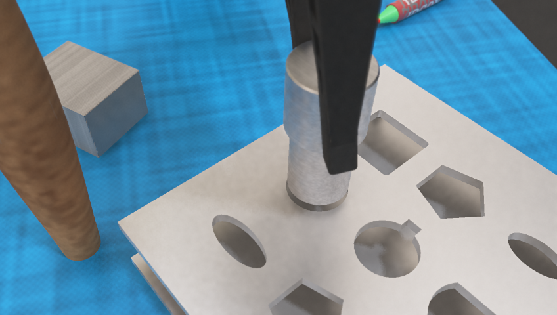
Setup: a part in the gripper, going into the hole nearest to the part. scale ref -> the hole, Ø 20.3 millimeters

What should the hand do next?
It's lined up and straight, so push it straight in.
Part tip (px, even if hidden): [317, 183]
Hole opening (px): [317, 186]
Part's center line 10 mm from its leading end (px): [320, 162]
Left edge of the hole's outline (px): [286, 182]
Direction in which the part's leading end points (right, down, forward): [-0.02, 0.67, 0.74]
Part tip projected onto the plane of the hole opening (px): [317, 186]
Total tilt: 0°
